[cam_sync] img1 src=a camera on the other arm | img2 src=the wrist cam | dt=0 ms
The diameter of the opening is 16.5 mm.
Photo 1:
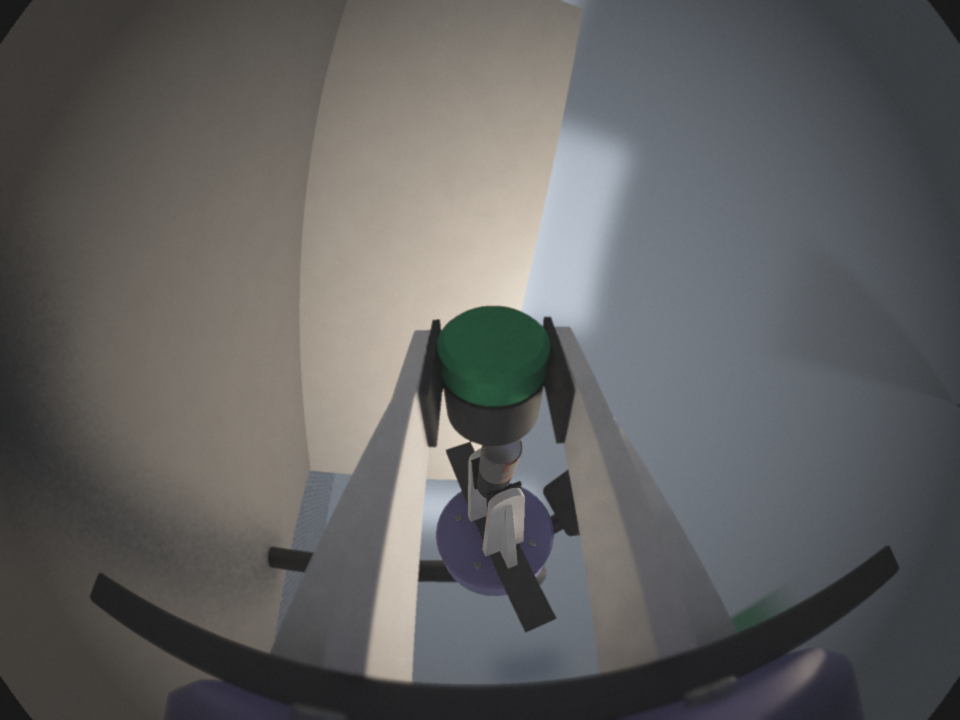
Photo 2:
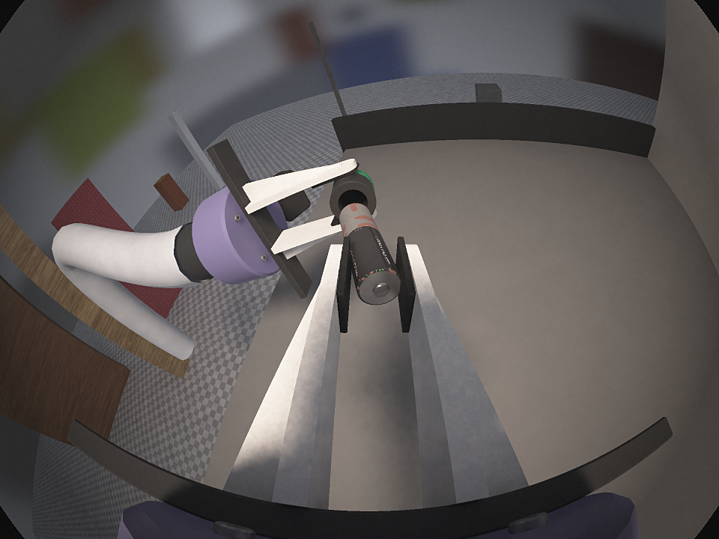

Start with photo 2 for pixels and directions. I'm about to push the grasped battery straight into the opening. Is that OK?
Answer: No. Tilt the grasped battery's rear end 9° left, pivoting on its tip. Shift the grasped battery 1.0 mm left and 4.4 mm away from the camera. Then slide it straight in.
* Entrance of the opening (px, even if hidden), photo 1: (492, 407)
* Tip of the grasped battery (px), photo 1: (502, 446)
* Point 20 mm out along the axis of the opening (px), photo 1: (492, 443)
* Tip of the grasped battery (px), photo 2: (354, 217)
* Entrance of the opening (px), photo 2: (352, 203)
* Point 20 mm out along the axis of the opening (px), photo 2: (352, 219)
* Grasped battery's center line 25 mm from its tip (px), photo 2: (365, 245)
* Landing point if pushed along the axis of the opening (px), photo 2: (354, 196)
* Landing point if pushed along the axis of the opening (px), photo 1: (505, 399)
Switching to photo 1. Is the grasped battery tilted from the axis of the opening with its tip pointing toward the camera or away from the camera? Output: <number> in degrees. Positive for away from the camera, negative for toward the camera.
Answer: -8
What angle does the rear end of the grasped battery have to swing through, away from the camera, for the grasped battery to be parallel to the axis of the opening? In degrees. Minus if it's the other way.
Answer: -8
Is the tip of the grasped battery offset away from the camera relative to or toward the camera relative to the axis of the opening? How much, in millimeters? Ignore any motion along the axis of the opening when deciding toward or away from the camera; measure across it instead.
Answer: 2.9 mm away
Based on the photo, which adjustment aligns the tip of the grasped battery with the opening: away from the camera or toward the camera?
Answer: Toward
